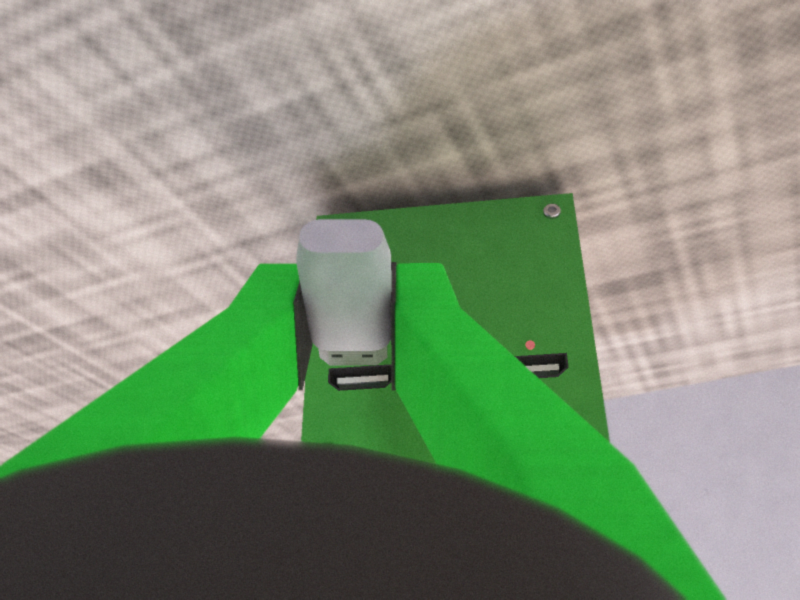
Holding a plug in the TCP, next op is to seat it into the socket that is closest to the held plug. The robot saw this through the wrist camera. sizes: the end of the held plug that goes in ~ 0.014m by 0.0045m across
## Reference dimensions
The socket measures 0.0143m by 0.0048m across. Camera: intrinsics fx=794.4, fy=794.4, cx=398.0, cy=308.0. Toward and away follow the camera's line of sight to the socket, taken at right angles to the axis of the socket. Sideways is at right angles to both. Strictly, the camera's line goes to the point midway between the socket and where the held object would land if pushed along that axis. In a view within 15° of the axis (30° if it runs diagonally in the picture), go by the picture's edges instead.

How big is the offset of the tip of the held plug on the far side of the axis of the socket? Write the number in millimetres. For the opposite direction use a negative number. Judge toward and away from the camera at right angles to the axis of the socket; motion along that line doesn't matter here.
0.0

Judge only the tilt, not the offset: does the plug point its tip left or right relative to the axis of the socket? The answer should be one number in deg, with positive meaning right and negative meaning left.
-7

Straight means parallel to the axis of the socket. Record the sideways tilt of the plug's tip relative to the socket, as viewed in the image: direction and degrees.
Left, 7°
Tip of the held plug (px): [353, 356]
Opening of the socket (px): [361, 377]
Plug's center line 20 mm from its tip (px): [348, 305]
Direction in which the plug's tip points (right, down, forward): [0.00, 0.53, 0.85]
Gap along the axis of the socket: 9.9 mm
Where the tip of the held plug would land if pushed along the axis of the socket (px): [362, 377]
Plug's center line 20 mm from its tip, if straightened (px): [333, 305]
